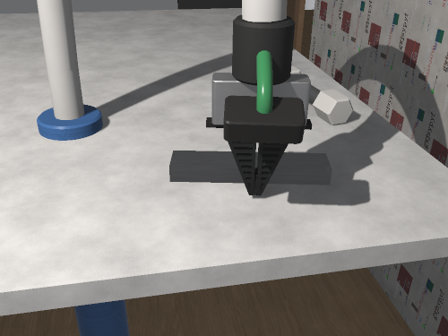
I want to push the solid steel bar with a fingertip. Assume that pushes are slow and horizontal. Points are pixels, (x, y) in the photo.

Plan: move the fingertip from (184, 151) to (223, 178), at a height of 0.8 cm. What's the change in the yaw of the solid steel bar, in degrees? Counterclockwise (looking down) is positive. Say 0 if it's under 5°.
31

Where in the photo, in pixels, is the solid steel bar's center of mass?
(249, 167)

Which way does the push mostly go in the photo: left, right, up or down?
right
